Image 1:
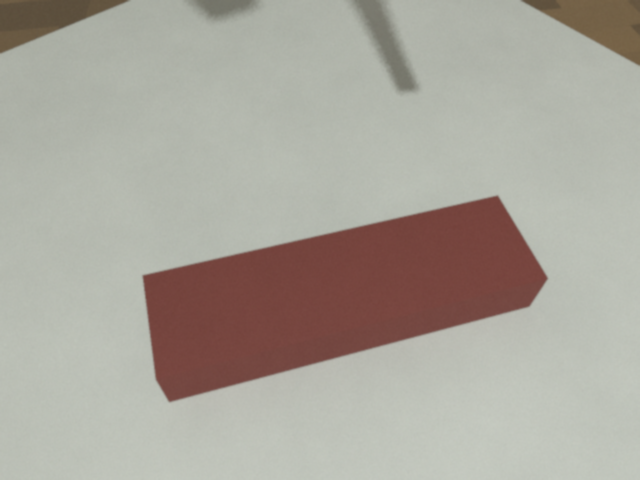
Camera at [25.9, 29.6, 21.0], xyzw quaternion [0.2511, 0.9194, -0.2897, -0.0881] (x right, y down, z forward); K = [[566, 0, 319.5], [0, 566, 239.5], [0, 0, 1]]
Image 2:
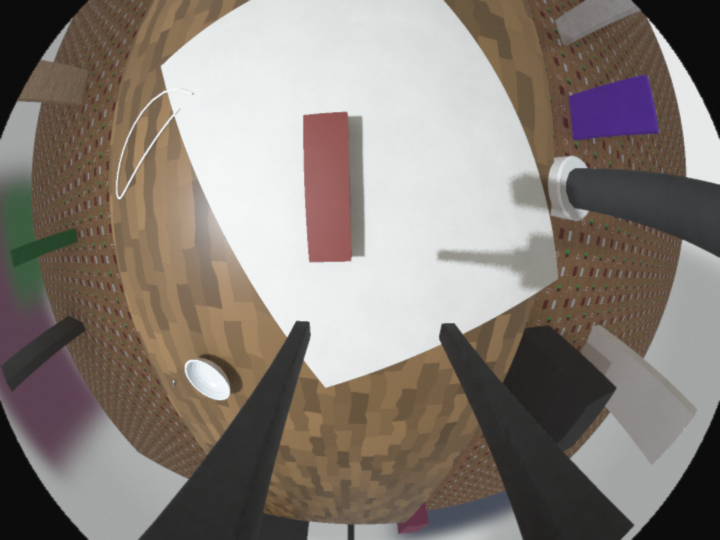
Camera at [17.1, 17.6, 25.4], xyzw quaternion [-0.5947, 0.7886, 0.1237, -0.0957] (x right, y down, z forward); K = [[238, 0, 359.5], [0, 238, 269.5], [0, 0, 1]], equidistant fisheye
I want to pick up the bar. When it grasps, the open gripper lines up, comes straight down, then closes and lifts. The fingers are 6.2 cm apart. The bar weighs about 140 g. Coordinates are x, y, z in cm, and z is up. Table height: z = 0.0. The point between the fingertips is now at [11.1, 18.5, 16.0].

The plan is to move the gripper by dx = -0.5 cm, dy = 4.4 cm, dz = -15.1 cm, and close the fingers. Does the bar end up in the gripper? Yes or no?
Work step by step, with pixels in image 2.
Open fingertips: [301, 267] and [357, 269]
Their height above the table: 0.9 cm
Way in: clear.
Between the pads: nothing. They close 0.5 cm to the side of it.
Answer: No

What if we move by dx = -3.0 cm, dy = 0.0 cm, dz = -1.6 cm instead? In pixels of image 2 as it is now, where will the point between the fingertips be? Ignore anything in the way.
[387, 356]

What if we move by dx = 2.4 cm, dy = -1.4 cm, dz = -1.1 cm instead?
[392, 269]

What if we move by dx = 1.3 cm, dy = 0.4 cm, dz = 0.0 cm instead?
[360, 310]

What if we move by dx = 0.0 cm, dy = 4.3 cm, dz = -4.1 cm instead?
[308, 311]

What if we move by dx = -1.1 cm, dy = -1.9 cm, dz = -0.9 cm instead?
[415, 328]

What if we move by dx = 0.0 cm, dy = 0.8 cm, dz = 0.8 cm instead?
[361, 345]

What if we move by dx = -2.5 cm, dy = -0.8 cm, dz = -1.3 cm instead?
[399, 351]

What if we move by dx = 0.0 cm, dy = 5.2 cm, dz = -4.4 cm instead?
[296, 312]
